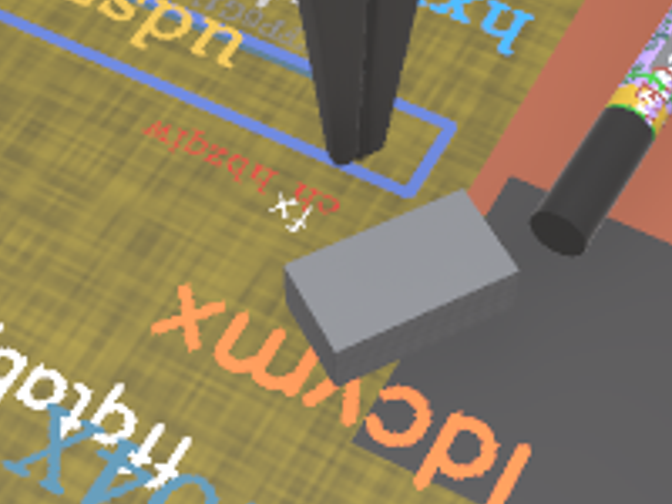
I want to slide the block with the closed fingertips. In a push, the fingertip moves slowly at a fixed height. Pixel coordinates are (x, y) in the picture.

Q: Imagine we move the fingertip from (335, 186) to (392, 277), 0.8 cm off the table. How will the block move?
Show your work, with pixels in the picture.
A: In the picture, it goes mostly down.
The center of mass is at (400, 287).
The push's line passes through the center of mass.
Pushing down, through the center of mass, slides it with almost no turn.
Answer: It slides along with almost no turn.
